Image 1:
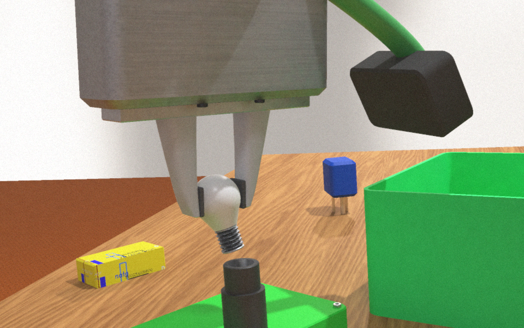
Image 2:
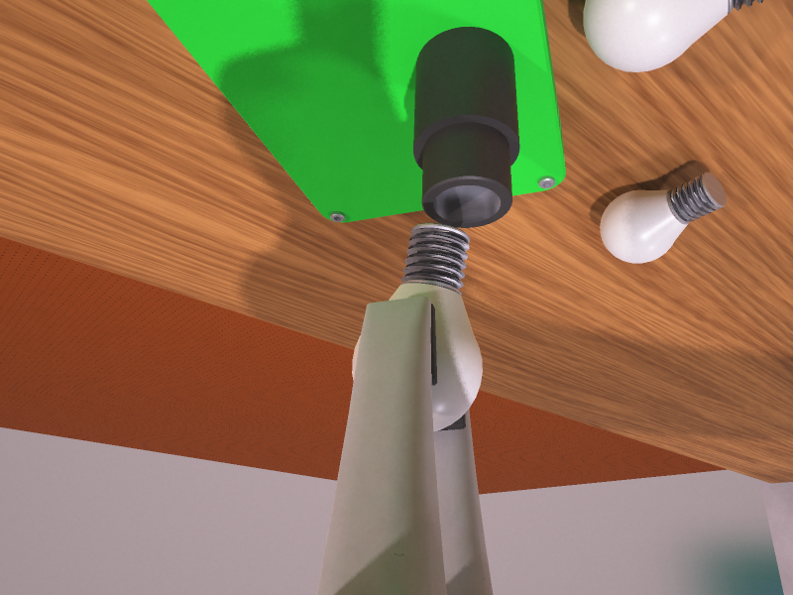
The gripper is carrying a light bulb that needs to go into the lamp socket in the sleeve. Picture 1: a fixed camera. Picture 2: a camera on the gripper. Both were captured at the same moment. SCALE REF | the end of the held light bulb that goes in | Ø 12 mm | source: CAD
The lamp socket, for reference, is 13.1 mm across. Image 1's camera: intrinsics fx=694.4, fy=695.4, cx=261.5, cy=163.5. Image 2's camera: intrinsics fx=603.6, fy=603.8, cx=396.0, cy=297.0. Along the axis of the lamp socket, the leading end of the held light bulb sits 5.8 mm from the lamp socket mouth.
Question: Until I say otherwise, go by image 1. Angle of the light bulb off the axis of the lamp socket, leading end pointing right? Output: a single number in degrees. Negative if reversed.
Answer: 14.3
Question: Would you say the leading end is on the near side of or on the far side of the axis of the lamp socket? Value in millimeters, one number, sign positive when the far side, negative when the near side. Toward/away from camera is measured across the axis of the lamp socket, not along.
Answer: 4.0
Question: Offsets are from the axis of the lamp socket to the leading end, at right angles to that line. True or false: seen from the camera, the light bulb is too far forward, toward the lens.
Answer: False
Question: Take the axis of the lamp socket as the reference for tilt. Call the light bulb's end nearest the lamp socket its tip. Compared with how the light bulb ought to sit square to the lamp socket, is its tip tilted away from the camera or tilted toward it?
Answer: Toward it
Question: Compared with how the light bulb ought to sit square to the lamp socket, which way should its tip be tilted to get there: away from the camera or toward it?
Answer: Away from the camera
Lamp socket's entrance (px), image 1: [240, 262]
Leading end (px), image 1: [233, 249]
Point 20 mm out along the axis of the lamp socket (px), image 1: [237, 222]
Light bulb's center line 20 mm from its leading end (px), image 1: [220, 211]
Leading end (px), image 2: [440, 233]
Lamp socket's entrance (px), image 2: [466, 205]
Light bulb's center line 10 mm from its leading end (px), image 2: [432, 282]
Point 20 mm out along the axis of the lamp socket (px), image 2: [468, 297]
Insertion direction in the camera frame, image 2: [0.04, -0.90, 0.43]
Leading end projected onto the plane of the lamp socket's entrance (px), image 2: [441, 208]
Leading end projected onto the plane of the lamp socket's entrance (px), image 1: [234, 261]
